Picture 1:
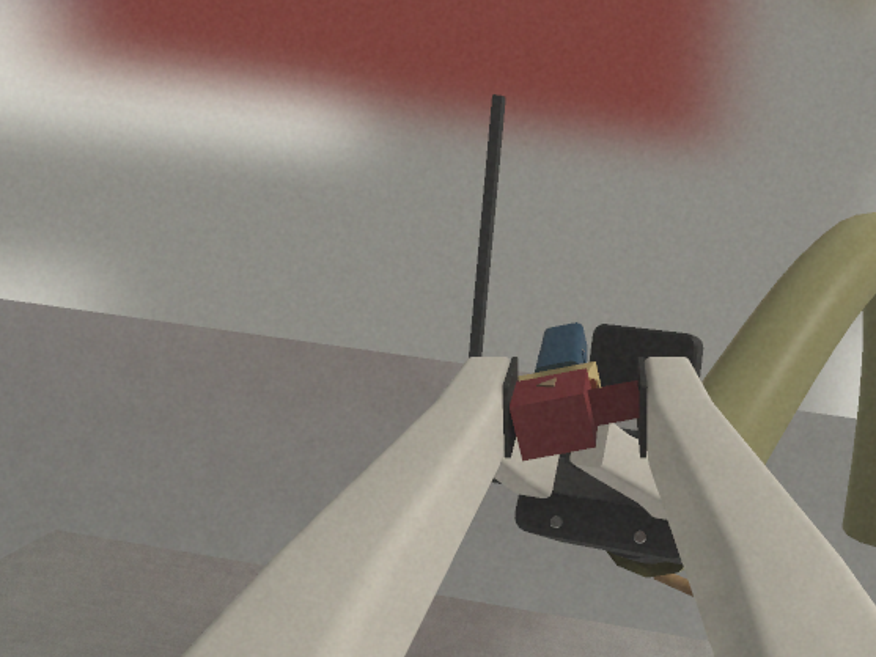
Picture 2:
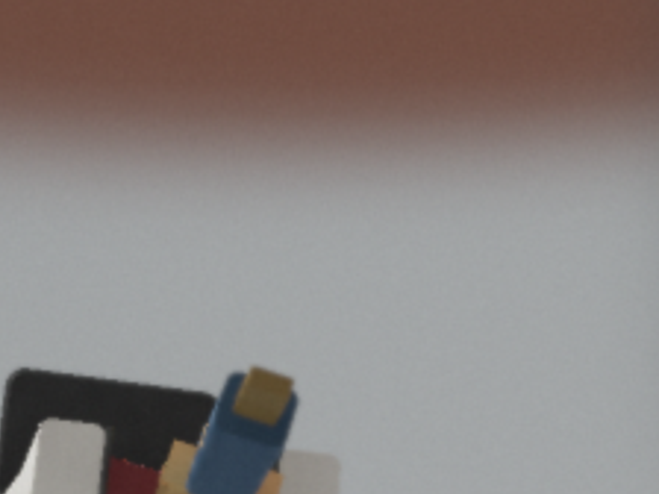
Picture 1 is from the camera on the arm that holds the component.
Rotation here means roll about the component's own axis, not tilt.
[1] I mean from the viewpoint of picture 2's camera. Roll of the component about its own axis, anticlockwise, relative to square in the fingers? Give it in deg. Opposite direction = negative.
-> -11
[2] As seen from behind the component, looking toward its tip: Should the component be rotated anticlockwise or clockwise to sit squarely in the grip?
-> Clockwise
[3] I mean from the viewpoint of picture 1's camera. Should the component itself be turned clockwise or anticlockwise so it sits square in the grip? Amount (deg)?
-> Clockwise, 11 degrees
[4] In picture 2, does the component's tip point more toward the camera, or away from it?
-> Toward
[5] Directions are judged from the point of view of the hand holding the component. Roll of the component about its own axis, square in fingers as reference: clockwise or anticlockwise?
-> Anticlockwise
